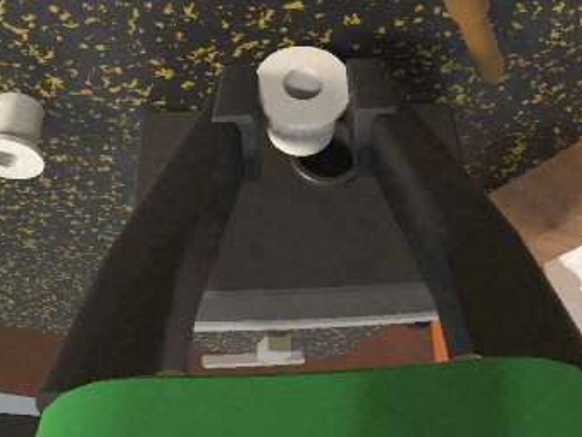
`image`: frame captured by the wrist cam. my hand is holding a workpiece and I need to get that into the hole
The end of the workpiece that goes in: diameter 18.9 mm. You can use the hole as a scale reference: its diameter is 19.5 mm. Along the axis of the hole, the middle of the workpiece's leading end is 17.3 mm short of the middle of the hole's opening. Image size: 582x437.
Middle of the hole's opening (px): [327, 149]
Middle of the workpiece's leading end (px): [300, 127]
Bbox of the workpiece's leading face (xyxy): [267, 100, 333, 155]
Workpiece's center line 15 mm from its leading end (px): [302, 96]
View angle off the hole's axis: 31°
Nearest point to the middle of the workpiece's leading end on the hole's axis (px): [330, 118]
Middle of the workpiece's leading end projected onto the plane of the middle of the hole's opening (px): [300, 158]
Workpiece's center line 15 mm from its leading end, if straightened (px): [300, 96]

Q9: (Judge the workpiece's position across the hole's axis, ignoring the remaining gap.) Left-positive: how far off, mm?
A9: 8 mm

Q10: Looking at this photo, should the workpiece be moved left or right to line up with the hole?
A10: It should be moved right.

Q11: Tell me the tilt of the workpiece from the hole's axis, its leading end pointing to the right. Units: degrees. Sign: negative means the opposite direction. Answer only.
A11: -1

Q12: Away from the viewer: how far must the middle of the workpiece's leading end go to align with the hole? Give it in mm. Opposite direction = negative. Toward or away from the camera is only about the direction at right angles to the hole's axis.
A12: 3

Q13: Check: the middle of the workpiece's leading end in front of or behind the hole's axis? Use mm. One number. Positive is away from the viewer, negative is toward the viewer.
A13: -3
